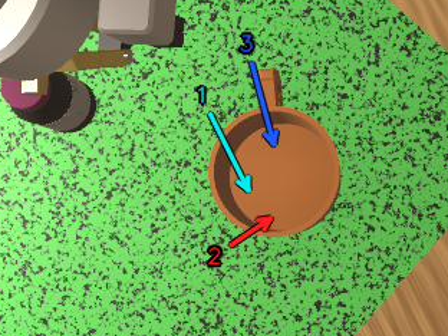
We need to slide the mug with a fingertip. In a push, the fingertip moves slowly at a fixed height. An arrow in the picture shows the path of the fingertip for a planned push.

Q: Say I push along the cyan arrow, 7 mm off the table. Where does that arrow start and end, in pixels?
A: From (210, 114) to (248, 189)

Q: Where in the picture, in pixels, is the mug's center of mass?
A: (279, 166)

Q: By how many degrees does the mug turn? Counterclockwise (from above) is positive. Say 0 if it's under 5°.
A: 36
